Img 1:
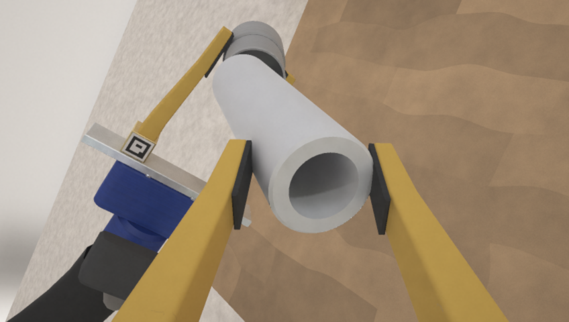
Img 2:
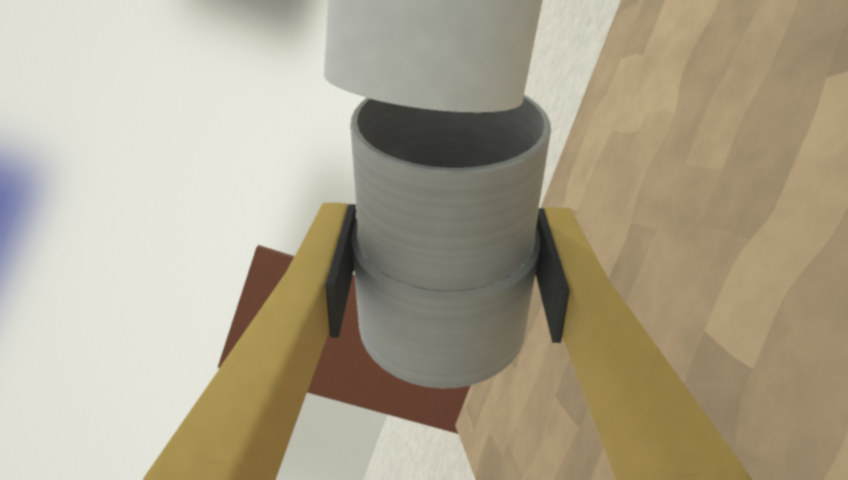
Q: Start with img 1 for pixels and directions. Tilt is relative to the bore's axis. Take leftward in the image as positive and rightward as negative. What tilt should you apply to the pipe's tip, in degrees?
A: -13°

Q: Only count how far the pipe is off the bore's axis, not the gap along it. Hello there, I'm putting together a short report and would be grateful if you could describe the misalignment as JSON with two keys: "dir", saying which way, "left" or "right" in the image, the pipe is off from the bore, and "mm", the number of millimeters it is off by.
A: {"dir": "left", "mm": 6.1}

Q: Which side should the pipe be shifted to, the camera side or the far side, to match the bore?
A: The camera side, 0.7 mm.

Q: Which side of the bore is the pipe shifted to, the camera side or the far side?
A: The far side, 0.7 mm.

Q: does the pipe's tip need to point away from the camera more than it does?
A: no

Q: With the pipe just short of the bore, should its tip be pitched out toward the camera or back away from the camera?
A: Out toward the camera

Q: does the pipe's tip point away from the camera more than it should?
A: yes
